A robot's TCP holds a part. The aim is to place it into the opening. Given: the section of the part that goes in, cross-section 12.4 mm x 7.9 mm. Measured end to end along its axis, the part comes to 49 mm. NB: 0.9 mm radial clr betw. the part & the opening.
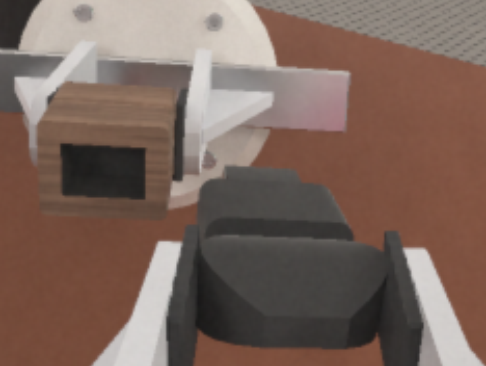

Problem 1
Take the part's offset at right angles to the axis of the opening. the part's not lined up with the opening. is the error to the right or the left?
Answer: to the right
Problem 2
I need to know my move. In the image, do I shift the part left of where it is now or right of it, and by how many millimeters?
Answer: Left of it, 26 mm
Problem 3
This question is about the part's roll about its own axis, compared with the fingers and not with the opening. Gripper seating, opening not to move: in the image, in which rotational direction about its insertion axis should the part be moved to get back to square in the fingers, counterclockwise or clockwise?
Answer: Counterclockwise
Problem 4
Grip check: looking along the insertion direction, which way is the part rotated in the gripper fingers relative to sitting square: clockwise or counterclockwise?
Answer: Clockwise
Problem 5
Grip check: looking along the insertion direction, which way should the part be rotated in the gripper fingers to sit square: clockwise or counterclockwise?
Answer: Counterclockwise
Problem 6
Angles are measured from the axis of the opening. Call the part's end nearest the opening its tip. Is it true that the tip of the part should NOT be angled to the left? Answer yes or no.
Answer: yes
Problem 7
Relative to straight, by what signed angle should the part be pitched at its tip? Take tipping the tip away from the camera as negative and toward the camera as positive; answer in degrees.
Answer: +3°
